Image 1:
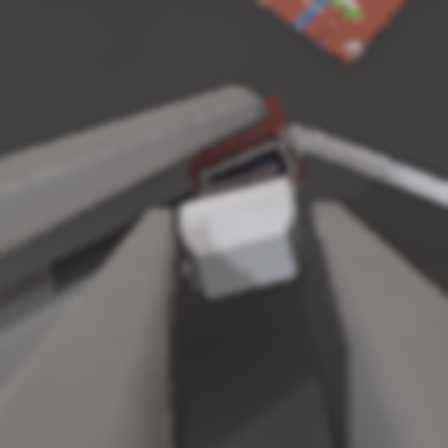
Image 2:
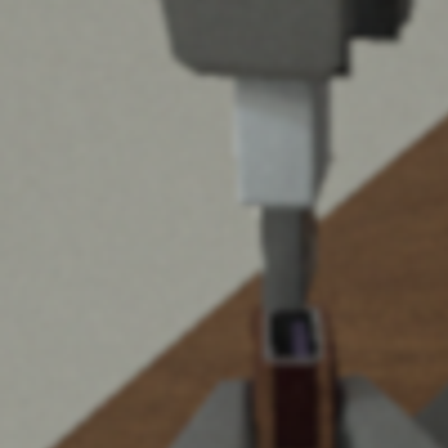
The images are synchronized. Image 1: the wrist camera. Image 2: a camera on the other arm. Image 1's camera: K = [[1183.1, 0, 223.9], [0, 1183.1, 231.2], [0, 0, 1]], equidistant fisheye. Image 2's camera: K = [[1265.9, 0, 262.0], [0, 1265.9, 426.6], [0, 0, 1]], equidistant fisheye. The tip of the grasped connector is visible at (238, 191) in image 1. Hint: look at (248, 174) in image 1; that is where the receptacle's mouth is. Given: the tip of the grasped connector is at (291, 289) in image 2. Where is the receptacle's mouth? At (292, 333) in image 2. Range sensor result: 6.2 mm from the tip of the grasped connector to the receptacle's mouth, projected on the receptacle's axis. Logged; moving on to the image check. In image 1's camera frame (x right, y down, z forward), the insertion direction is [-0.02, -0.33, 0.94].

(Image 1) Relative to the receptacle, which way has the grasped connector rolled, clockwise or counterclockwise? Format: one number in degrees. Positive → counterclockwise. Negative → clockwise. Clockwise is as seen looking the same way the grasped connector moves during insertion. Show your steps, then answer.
Across its tip, its midline runs from (200, 201) to (276, 181)
Matched to the receptacle, that would run from (202, 207) to (274, 175)
So it's rolled about 10° clockwise
Answer: -10

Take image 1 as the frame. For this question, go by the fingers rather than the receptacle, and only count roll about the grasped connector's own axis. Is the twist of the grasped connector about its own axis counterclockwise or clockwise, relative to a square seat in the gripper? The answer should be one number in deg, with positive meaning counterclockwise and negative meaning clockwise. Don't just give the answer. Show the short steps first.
Across its tip, its midline runs from (200, 201) to (276, 181)
Square in the fingers, that would run from (198, 193) to (278, 189)
So it's rolled about 13° counterclockwise
Answer: +13

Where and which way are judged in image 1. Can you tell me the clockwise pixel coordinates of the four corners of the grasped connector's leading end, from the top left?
(196, 187), (273, 167), (280, 195), (204, 215)

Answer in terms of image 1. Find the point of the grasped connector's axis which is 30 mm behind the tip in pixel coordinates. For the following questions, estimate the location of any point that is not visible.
(245, 261)

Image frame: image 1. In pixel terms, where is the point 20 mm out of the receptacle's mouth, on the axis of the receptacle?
(253, 215)

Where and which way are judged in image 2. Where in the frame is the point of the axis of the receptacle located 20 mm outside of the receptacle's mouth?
(287, 163)

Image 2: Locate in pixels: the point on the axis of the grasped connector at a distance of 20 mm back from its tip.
(285, 111)

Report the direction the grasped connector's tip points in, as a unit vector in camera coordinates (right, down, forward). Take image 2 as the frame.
[0.04, 0.87, 0.49]

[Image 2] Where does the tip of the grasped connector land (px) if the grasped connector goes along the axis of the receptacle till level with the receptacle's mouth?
(292, 340)

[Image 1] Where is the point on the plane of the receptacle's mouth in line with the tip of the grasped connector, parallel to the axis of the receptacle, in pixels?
(237, 179)
